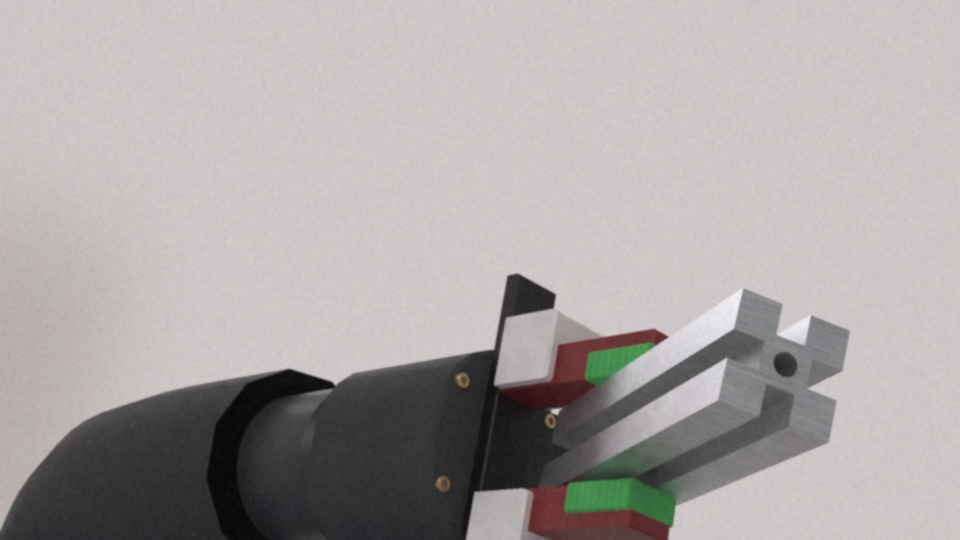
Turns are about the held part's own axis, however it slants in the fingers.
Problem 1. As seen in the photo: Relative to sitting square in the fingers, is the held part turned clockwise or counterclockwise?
clockwise
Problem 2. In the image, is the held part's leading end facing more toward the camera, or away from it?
toward
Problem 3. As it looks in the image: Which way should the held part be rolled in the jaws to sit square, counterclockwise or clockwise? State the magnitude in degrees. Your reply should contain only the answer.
counterclockwise, 6 degrees
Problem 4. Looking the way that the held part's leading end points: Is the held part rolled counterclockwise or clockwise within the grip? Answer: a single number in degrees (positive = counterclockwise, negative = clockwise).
6
